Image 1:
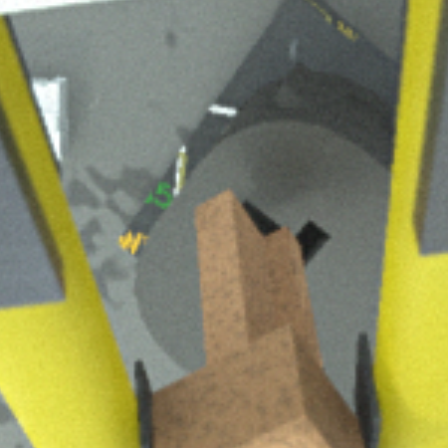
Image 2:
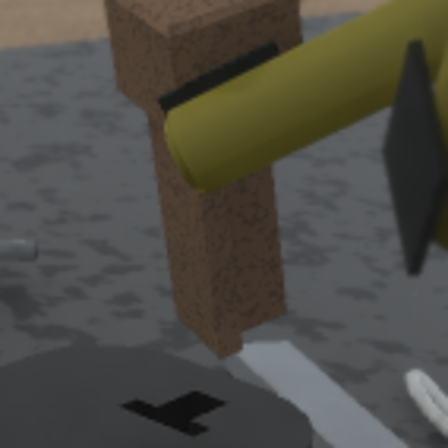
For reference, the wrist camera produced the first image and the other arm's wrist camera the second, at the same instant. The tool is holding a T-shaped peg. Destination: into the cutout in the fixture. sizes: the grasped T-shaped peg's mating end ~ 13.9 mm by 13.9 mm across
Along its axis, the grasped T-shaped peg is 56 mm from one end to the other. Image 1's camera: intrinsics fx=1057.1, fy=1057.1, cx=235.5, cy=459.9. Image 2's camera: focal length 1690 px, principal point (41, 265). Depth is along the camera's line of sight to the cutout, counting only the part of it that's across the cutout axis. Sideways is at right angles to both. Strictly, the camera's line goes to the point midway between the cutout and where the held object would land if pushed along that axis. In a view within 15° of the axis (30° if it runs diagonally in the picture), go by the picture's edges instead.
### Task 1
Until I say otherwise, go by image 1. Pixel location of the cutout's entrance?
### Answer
(269, 241)
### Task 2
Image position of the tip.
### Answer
(236, 233)
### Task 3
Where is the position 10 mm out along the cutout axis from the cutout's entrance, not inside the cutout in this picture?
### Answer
(258, 265)
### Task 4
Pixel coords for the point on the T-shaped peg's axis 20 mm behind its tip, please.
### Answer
(246, 315)
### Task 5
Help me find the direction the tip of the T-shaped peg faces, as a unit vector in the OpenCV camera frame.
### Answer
[-0.07, -0.71, 0.70]
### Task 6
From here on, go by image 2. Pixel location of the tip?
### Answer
(237, 320)
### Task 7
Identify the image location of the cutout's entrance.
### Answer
(184, 408)
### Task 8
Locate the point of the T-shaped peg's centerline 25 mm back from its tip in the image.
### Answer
(220, 180)
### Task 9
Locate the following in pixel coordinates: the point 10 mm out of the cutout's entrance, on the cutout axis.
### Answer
(190, 348)
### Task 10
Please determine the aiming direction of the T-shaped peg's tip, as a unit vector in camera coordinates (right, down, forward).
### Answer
[0.16, 0.83, 0.54]
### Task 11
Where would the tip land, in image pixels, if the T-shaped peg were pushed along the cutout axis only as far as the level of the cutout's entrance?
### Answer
(227, 406)
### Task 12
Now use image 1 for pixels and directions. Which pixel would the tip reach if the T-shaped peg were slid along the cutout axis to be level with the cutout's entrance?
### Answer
(254, 200)
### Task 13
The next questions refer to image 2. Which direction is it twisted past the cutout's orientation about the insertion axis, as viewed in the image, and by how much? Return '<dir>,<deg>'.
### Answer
clockwise,25
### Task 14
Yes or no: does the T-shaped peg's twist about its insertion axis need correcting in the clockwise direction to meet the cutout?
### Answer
No
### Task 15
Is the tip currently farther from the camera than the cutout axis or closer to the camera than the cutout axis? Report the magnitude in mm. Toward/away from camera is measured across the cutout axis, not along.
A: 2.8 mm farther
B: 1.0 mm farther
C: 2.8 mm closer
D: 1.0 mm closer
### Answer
A
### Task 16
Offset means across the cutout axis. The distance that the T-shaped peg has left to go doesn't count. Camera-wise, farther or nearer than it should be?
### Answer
Farther
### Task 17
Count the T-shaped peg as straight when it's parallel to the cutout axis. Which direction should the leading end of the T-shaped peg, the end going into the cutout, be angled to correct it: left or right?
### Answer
left
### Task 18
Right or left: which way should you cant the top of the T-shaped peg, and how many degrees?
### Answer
Right, 11 degrees
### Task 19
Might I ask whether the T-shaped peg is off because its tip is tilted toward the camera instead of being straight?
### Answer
No
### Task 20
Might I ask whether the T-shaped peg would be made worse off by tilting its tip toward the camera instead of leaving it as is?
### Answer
No
